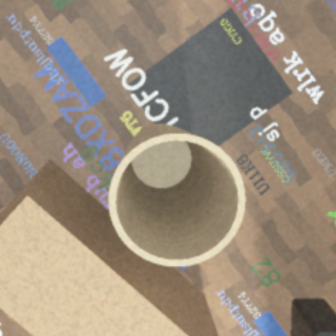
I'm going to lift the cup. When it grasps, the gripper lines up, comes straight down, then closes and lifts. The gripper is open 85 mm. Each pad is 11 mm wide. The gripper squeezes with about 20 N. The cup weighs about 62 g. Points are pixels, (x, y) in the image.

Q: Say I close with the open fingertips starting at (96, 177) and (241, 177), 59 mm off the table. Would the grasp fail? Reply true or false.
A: false
